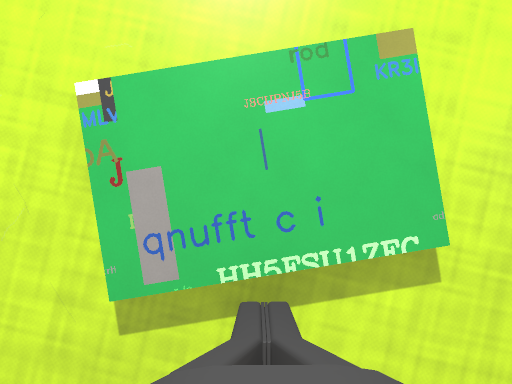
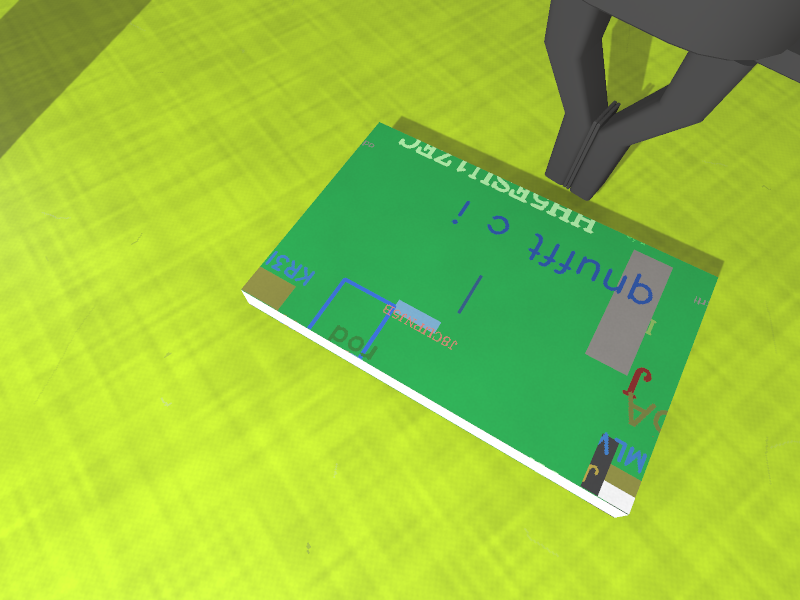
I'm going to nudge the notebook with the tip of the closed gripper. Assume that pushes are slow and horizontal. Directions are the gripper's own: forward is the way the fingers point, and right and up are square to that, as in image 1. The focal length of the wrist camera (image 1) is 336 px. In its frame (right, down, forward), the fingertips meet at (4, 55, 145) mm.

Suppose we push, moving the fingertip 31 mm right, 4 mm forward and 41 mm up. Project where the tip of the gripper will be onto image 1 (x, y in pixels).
(334, 223)

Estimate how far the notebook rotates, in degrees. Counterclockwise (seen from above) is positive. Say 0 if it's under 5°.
18

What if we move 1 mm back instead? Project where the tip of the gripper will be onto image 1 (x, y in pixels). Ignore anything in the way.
(264, 319)
